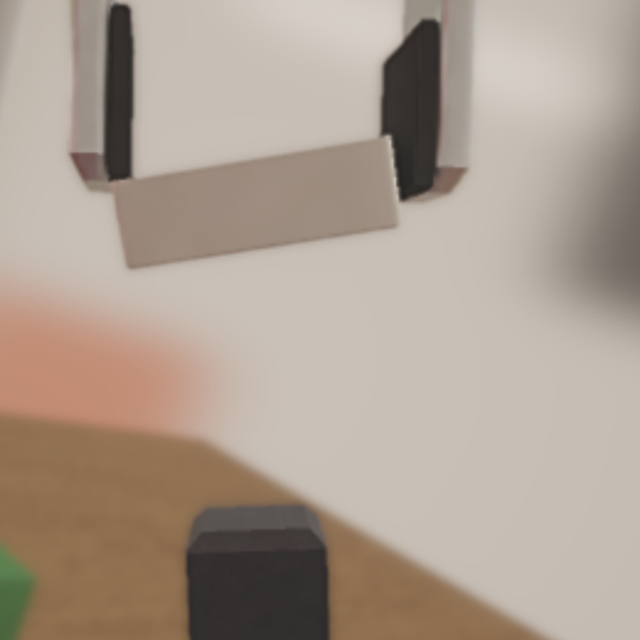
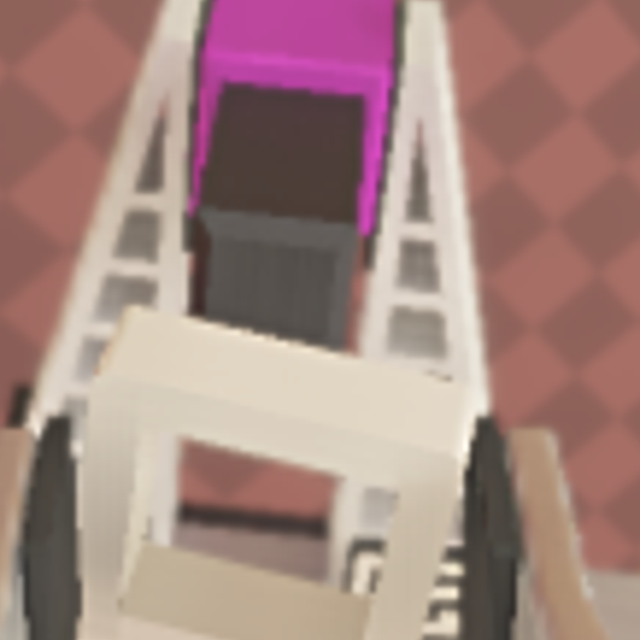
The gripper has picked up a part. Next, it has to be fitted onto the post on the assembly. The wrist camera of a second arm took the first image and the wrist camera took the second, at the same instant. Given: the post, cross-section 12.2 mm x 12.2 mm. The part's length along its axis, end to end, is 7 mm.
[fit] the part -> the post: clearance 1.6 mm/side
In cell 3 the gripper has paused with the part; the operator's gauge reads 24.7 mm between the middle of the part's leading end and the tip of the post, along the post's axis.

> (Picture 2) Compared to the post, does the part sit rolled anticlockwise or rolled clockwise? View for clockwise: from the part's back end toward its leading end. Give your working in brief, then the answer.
Across its leading end, its midline runs from (105, 439) to (446, 521)
Matched to the post, that would run from (104, 447) to (448, 513)
So it's rolled about 4° clockwise
Final answer: Clockwise
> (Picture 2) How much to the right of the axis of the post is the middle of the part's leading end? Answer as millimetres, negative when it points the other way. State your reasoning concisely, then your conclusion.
Leading end at (275, 480), post at (268, 298)
Gap along the axis ≈ 24.7 mm
Pushed straight on, it lands at (295, 289)
Its miss has a component of 25.7 px to the right
Scale that way ≈ 13.58 px/mm
Offset = 25.7 / 13.58 = 1.9 mm
Final answer: 1.9
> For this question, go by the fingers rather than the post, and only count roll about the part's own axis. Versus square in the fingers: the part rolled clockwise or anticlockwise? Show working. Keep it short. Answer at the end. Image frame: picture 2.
Across its leading end, its midline runs from (105, 439) to (446, 521)
Square in the fingers, that would run from (105, 458) to (449, 502)
So it's rolled about 8° clockwise
Final answer: Clockwise
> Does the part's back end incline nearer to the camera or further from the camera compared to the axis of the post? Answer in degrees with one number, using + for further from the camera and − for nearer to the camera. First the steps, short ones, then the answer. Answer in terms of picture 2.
If it were straight, the part would be seen about 35° from end-on
It's seen about 41° from end-on
Its back end leans 41 - 35 = 6° further from the camera, so its leading end points nearer to the camera
Final answer: 6
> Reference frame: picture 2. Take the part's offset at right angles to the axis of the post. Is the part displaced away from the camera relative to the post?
No
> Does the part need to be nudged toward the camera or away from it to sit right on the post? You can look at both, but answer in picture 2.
Away from it
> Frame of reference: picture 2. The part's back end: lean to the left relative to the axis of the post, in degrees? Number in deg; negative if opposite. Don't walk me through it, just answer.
7
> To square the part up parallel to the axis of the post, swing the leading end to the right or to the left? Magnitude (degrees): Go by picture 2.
Left, 7°
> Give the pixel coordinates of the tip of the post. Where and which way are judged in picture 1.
(255, 516)
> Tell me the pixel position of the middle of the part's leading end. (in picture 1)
(266, 240)
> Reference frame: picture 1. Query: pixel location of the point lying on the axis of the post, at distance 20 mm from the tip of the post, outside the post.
(247, 294)
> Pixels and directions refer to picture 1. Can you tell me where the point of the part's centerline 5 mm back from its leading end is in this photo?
(257, 183)
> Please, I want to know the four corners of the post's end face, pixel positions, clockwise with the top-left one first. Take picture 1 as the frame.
(206, 506), (303, 502), (309, 527), (201, 531)
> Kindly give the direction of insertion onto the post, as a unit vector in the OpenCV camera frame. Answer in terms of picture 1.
[0.04, 1.00, 0.08]
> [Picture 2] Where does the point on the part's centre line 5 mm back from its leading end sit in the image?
(259, 531)
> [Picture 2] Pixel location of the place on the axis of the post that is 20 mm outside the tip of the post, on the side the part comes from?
(249, 448)
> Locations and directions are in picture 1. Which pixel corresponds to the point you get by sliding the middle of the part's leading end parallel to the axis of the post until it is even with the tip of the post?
(275, 512)
